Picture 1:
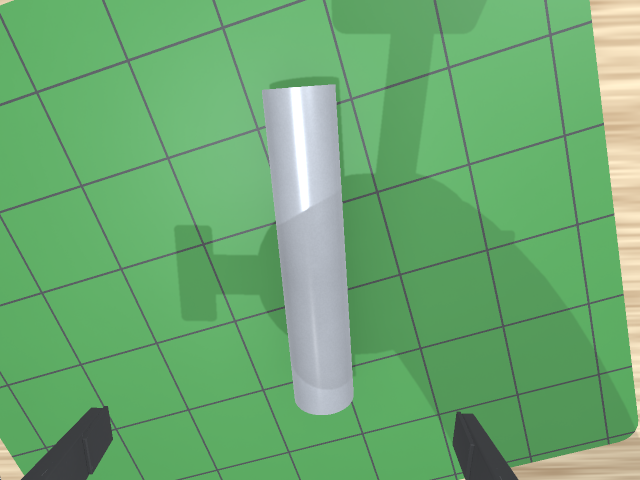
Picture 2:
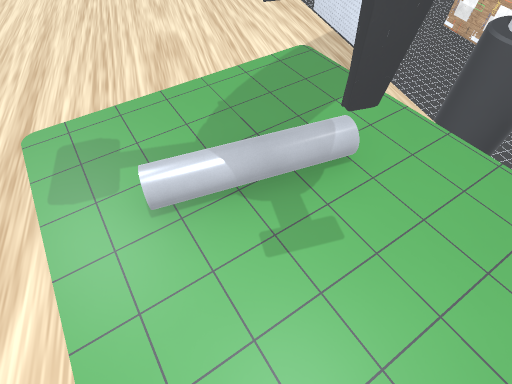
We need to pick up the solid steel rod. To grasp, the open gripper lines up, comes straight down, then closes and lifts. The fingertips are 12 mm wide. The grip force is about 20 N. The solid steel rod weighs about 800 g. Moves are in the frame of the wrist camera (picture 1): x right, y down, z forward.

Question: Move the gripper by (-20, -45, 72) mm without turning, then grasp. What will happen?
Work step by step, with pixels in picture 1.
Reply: Open fingertips: (139, 264) and (366, 268)
Their height above the table: 14 mm
Way in: clear.
The fingers overlap it by 16 mm from their tips.
Width at the pads: 29 mm
Once gripped, the pads press on it head-on.
Weight: about 800 g
Center of mass: (312, 258), 5 mm horizontally from the middle of where it's gripped
The pads can hold that.
Answer: It's held firmly, and lifts cleanly.

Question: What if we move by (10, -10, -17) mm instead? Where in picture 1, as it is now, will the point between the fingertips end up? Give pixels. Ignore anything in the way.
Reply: (313, 413)

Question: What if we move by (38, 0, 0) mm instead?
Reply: (405, 425)
